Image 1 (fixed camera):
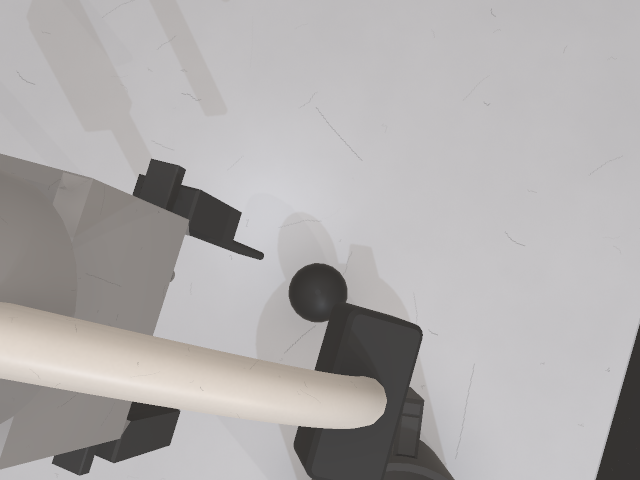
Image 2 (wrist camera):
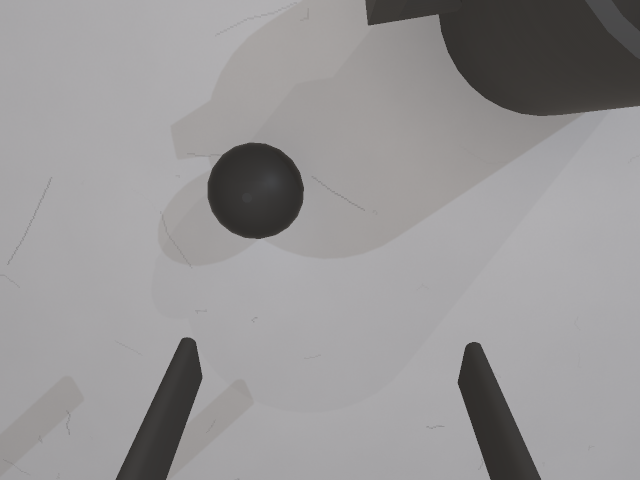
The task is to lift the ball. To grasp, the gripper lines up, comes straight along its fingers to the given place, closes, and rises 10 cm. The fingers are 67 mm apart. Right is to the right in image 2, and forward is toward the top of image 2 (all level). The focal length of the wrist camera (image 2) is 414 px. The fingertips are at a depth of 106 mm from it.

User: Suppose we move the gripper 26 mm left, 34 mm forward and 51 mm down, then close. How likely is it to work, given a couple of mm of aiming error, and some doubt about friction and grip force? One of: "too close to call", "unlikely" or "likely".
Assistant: likely

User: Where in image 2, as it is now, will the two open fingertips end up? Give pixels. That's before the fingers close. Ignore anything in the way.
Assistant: [164, 201] and [350, 203]

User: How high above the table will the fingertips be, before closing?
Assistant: 17 mm
